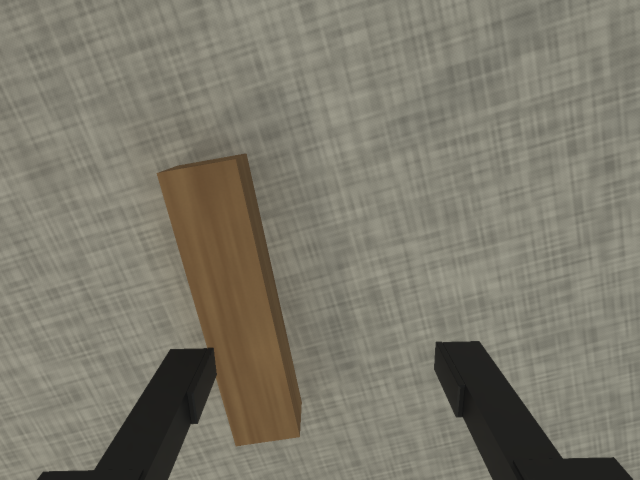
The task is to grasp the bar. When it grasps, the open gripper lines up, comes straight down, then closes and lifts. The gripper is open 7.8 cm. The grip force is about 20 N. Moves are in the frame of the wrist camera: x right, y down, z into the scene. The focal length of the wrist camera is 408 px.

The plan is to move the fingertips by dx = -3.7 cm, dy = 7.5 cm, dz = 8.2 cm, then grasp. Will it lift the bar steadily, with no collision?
No

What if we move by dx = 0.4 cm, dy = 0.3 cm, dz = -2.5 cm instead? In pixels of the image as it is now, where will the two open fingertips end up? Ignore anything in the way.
[208, 394] and [471, 387]

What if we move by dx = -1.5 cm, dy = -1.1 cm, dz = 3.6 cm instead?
[201, 311] and [376, 306]

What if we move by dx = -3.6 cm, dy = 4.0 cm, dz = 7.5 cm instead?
[183, 393] and [328, 389]

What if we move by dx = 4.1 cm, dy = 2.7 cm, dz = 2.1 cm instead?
[330, 412] and [521, 407]

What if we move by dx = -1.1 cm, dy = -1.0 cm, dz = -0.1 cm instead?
[184, 333] and [404, 327]

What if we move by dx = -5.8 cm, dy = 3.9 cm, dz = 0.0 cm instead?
[53, 471] and [271, 465]

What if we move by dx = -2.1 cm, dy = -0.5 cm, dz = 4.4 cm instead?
[194, 321] and [363, 317]

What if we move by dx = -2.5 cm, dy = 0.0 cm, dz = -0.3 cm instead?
[141, 363] and [364, 357]
